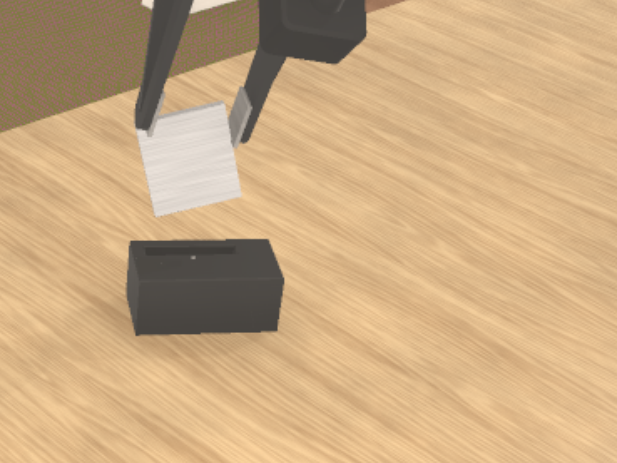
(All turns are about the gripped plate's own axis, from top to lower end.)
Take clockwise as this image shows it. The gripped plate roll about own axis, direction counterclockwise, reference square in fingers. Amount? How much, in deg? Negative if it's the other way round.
-7
